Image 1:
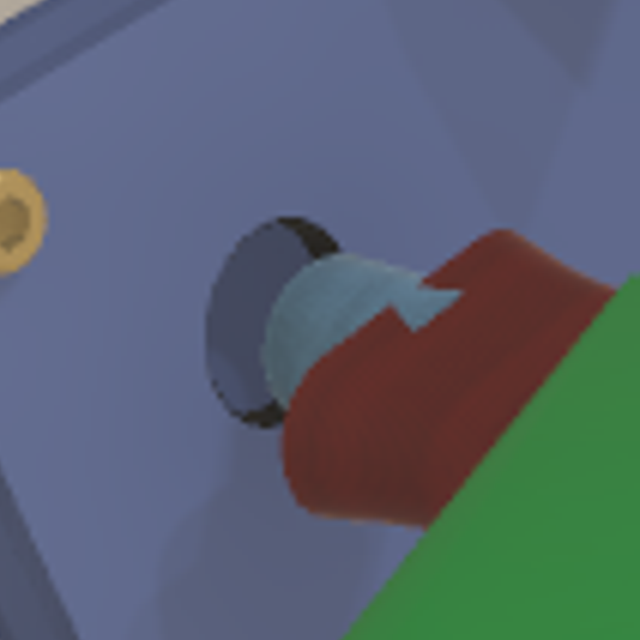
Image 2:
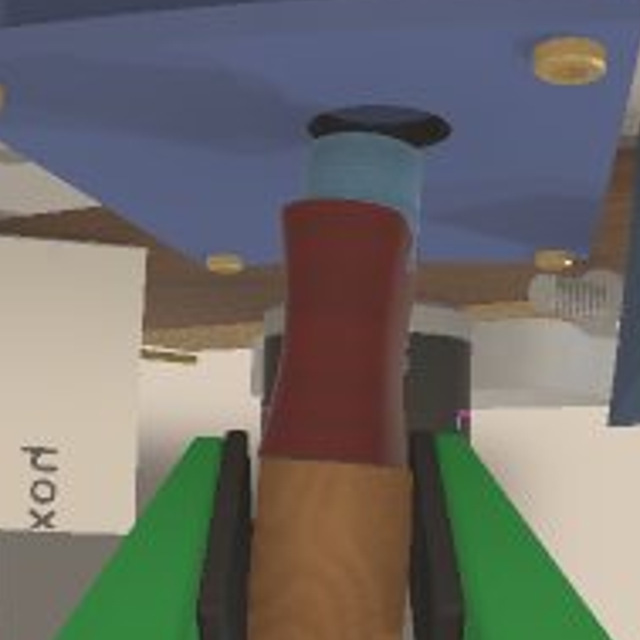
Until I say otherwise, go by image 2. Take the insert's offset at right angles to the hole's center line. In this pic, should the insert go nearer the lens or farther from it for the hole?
Nearer

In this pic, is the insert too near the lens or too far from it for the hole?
Too far

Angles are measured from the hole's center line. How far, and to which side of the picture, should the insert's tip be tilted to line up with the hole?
3° to the left

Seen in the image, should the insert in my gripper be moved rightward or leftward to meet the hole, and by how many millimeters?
Rightward, 1.4 mm

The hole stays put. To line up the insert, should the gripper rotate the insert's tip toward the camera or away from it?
Rotate the tip 4° toward the camera.

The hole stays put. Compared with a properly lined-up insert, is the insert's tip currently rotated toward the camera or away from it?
The tip is rotated 4° away from the camera.
